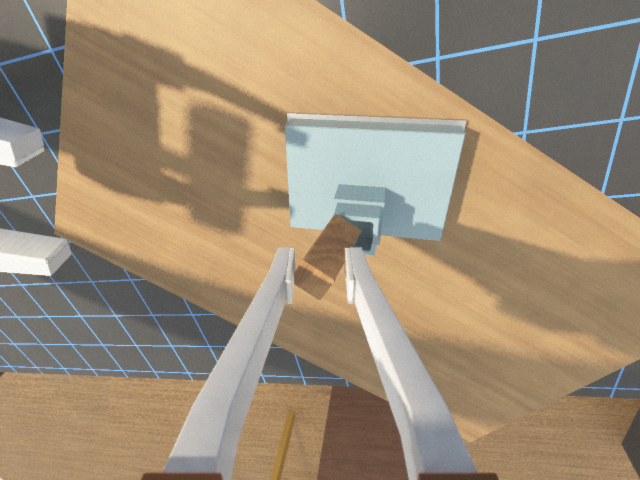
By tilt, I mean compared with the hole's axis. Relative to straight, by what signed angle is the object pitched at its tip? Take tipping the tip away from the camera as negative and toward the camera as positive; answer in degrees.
+4°

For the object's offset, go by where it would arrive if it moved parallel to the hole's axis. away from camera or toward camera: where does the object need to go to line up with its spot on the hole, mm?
away from camera, 2.1 mm

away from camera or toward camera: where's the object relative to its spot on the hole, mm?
toward camera, 2.1 mm

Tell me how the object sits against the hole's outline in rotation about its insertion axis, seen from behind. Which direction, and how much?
Clockwise, 26 degrees

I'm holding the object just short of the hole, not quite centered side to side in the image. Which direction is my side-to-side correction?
Rightward.

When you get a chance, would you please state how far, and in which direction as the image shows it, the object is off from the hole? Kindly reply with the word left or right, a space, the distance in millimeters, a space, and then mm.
left 7.5 mm

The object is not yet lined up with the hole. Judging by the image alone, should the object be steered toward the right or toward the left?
Toward the right

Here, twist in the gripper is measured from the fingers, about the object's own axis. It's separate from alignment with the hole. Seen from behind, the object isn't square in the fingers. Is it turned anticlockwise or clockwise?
clockwise

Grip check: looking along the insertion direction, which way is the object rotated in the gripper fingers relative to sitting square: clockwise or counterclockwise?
Clockwise

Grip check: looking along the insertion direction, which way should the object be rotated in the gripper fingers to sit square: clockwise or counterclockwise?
Counterclockwise

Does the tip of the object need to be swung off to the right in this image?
No.

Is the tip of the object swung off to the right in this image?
Yes.
